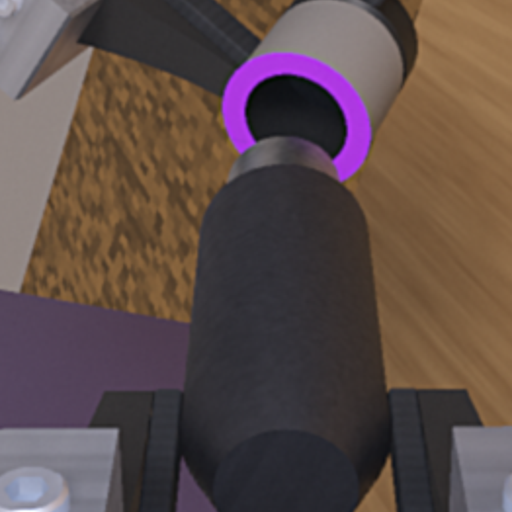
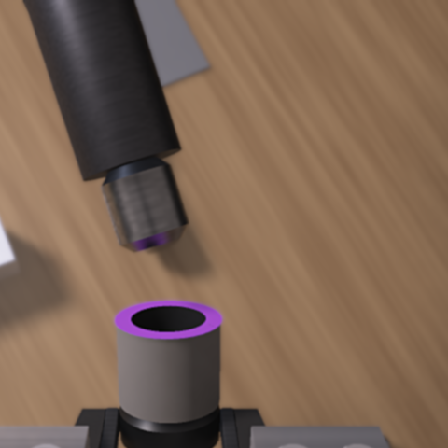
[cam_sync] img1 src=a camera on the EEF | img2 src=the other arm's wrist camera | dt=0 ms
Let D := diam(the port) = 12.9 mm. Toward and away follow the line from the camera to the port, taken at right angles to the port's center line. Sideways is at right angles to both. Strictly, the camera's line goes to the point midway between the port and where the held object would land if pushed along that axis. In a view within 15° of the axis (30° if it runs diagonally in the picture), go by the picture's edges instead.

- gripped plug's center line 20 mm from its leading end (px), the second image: [121, 130]
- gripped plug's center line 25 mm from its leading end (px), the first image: [284, 295]
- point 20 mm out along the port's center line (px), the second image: [166, 203]
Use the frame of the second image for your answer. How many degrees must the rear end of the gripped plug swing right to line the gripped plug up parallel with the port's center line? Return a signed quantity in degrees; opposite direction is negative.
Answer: 17
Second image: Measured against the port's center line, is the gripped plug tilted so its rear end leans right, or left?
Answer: left
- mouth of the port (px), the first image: [295, 121]
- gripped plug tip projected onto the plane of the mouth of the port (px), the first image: [319, 125]
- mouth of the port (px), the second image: [168, 318]
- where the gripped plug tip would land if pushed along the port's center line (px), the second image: [159, 313]
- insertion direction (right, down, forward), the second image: [0.01, 0.96, 0.29]
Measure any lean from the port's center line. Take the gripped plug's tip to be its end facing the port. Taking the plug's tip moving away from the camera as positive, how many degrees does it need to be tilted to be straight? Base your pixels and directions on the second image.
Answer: 13°
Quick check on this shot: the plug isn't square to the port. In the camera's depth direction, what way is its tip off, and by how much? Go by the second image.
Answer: Toward the camera, 13°
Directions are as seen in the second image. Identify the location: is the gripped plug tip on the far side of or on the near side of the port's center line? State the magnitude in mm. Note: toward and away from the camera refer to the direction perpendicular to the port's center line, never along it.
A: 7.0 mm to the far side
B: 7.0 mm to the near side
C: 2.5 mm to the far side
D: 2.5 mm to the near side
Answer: C
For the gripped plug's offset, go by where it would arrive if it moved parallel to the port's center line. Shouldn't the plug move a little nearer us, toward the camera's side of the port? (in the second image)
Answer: Yes
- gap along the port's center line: 12.4 mm
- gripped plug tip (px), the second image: [158, 244]
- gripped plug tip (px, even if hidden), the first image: [283, 180]
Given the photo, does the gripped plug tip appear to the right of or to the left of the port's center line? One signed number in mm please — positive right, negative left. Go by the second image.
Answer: -1.6
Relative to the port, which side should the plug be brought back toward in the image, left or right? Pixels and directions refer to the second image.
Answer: Right
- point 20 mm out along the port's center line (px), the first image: [234, 213]
